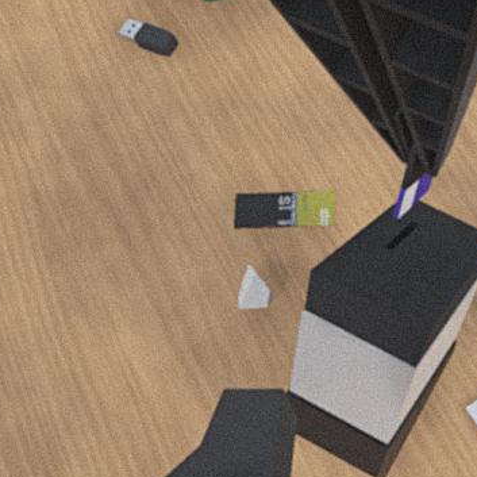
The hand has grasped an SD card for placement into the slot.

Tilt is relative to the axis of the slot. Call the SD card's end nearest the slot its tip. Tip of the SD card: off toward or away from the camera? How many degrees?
Away, 6°
